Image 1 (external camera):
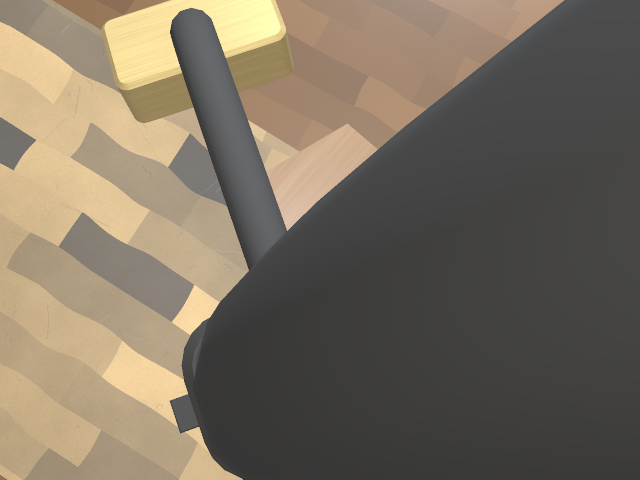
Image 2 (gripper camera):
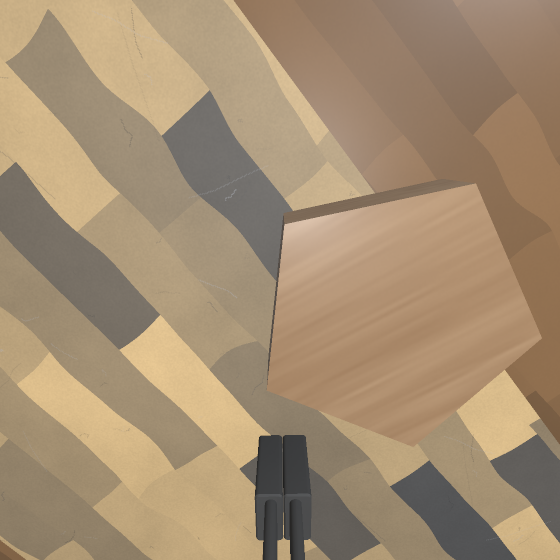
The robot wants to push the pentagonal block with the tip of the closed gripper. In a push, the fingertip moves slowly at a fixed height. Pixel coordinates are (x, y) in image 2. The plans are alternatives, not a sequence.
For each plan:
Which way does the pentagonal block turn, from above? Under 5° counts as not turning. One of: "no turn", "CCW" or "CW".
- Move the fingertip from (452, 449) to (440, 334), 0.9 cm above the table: CCW
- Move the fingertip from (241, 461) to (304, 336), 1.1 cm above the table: CW
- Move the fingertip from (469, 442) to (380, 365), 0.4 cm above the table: CW
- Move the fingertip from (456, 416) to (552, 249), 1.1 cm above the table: CCW
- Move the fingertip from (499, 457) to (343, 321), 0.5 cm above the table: CW
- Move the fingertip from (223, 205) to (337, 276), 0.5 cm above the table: no turn
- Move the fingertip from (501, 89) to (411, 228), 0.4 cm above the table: no turn
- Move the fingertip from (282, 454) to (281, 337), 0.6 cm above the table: CW
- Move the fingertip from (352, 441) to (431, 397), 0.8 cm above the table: CCW
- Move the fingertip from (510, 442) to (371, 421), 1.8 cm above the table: CW
